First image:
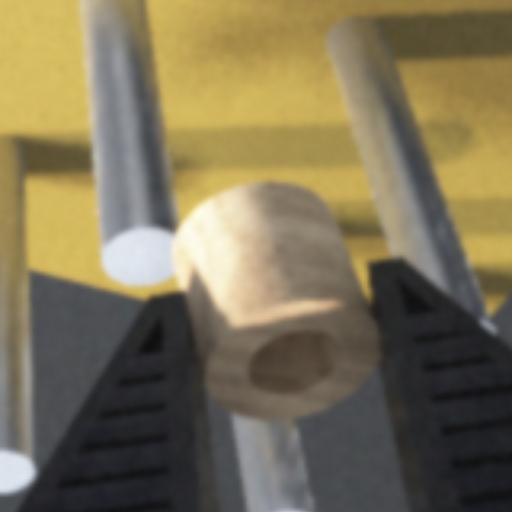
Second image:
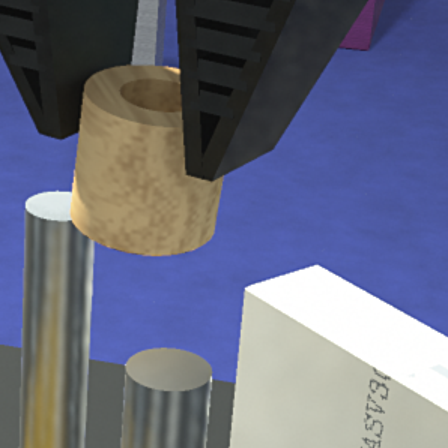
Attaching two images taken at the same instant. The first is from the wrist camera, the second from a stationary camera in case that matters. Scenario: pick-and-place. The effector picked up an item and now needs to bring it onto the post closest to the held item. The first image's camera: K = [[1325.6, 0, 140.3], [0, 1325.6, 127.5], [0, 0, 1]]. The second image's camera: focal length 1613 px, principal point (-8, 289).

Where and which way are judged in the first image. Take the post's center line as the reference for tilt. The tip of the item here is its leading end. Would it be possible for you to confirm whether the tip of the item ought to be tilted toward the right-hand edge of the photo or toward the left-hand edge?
It ought to be tilted toward the right-hand edge.
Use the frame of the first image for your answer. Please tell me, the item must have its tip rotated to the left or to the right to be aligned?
To the right.
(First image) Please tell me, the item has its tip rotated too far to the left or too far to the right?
Too far to the left.
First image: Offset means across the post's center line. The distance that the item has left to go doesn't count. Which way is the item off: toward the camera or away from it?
Toward the camera, 1.3 mm.
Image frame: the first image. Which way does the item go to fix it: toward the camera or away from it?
Away from the camera, 1.3 mm.
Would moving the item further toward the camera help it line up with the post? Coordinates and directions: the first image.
No
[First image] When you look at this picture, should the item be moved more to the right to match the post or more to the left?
left
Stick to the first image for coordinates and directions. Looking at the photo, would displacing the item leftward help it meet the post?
Yes
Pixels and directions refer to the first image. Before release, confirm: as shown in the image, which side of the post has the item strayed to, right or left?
Right
